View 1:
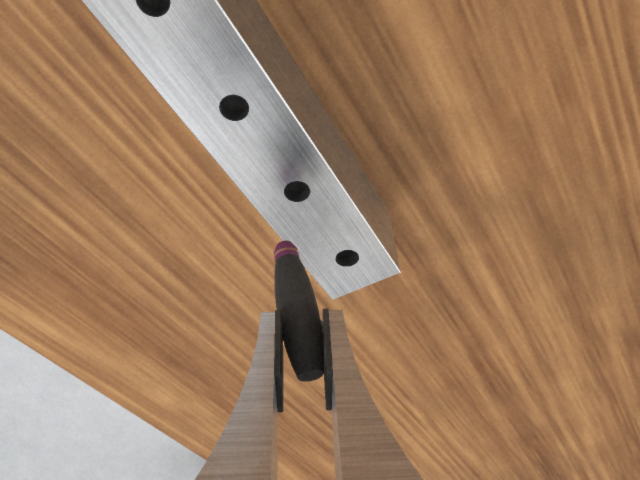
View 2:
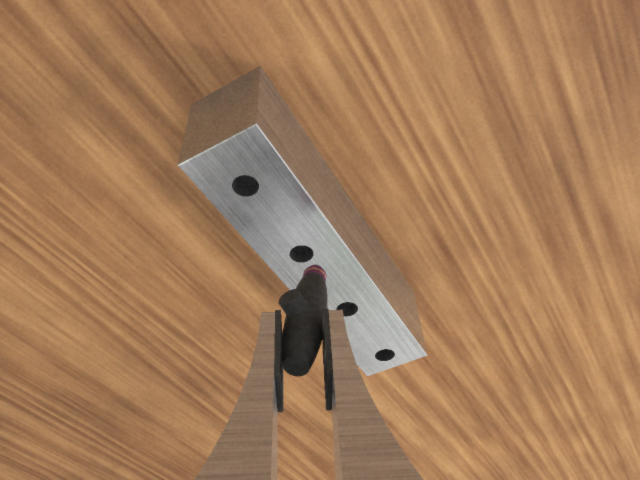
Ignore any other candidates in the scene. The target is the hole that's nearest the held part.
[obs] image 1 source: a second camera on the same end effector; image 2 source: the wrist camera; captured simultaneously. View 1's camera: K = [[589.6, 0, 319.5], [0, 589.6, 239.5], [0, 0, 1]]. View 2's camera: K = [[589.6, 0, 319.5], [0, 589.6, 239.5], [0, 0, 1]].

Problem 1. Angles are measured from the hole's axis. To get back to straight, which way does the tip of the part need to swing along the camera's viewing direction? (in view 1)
Away from the camera
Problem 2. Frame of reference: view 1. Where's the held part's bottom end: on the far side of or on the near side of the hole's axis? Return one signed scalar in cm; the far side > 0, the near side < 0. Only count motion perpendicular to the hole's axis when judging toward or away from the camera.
0.76
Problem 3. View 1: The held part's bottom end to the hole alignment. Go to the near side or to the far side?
Near side
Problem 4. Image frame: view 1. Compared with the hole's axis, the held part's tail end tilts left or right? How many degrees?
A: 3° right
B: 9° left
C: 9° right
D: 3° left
C
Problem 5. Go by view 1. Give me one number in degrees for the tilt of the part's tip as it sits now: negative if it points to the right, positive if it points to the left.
+9°
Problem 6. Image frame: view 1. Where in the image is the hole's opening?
(297, 191)
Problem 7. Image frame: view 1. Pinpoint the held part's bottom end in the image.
(284, 245)
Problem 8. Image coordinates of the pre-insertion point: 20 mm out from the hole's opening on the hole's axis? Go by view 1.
(298, 237)
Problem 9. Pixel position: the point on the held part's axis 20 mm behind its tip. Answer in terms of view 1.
(296, 305)
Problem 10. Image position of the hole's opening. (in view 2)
(301, 254)
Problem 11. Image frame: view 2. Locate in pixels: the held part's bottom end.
(315, 270)
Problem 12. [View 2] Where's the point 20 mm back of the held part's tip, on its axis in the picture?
(307, 313)
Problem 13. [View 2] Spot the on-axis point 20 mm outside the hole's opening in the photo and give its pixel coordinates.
(302, 300)
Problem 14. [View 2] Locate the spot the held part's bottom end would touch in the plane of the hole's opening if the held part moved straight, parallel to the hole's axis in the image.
(313, 236)
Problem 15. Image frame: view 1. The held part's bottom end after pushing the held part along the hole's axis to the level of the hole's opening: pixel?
(284, 211)
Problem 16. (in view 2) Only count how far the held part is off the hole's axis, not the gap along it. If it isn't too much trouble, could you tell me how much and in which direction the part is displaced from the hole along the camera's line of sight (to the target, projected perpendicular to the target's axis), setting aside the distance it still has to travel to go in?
7.4 mm toward the camera
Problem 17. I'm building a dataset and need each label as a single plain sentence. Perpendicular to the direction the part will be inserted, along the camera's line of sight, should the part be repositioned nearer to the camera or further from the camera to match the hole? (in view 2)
It should be repositioned further from the camera.
